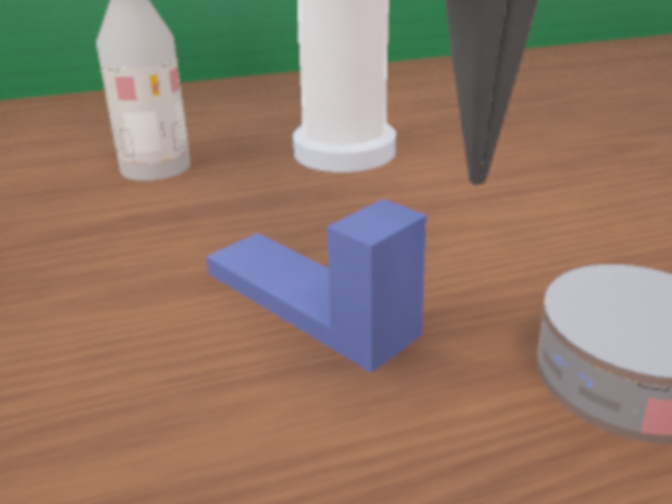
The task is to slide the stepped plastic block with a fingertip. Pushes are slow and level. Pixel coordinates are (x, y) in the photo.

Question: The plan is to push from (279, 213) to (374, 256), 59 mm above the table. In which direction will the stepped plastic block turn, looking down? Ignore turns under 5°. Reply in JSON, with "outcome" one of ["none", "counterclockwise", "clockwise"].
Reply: {"outcome": "counterclockwise"}
